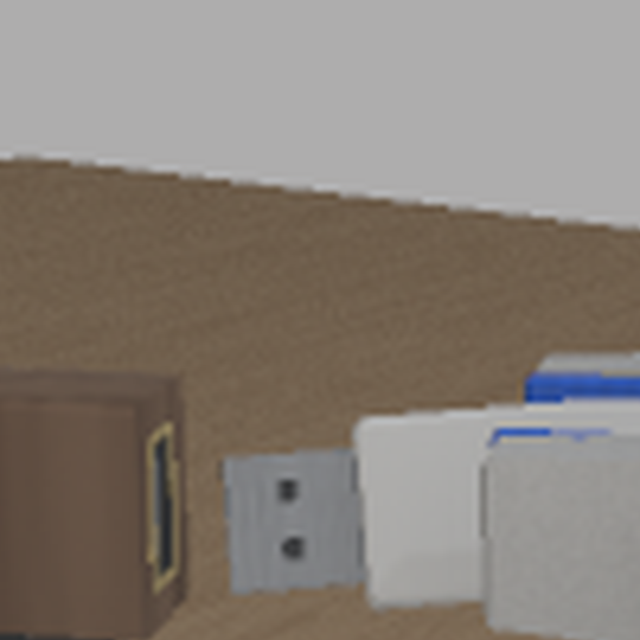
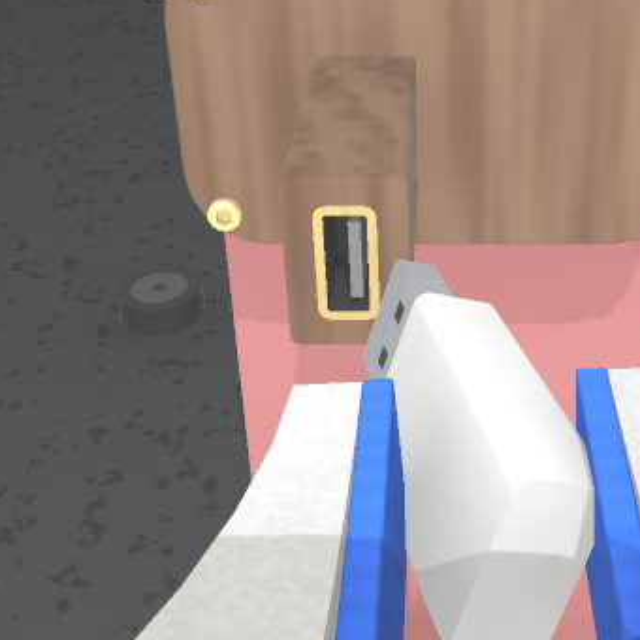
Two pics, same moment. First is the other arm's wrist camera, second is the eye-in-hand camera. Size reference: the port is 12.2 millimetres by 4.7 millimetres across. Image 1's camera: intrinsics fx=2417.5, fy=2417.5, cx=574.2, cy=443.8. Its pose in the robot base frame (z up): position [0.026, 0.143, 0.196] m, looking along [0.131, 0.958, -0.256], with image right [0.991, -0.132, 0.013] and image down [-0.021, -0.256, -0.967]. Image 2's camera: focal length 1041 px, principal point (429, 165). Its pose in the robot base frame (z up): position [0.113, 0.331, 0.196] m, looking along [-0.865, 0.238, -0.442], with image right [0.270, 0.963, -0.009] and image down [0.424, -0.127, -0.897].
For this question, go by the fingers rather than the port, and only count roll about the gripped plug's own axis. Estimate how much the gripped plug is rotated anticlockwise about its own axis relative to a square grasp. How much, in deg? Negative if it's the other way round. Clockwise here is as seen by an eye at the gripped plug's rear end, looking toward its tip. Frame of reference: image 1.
-24
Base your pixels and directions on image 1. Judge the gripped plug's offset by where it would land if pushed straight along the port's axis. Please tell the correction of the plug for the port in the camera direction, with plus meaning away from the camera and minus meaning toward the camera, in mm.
-6 mm
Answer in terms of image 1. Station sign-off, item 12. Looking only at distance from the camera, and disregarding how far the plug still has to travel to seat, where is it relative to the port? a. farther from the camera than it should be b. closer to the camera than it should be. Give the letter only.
a
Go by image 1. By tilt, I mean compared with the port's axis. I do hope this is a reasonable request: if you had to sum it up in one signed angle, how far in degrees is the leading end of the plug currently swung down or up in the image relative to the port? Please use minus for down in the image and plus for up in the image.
-8°
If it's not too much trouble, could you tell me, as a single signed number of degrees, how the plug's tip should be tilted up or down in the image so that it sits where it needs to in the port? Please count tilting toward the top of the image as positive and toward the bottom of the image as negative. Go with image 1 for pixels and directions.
+8°
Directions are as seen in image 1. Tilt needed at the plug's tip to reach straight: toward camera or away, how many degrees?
Away, 15°
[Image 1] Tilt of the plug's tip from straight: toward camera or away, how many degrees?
Toward, 15°
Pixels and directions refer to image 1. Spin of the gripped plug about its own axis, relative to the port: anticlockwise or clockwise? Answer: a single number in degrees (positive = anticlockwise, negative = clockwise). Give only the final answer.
-21
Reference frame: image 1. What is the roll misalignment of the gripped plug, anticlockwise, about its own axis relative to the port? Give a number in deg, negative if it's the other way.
-21
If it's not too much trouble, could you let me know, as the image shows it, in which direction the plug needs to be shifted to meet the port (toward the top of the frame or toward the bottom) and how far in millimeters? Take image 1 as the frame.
Toward the top of the frame, 1 mm
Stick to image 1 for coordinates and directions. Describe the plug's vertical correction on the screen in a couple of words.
Move it up
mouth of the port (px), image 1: (162, 506)
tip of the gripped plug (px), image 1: (226, 527)
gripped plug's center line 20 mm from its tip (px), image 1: (449, 508)
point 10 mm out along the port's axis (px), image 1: (274, 513)
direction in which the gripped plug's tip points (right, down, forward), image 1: [-0.99, 0.08, -0.12]
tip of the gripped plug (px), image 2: (397, 310)
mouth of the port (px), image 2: (346, 264)
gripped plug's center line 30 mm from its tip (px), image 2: (489, 494)
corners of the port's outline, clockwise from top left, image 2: (322, 215), (366, 214), (370, 311), (328, 311)
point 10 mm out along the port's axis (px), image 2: (338, 317)
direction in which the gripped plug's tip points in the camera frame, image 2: [-0.27, -0.37, 0.89]
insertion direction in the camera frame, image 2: [0.01, -0.44, 0.90]
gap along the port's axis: 4 mm
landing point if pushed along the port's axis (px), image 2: (399, 290)
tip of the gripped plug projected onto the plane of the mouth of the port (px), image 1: (183, 524)
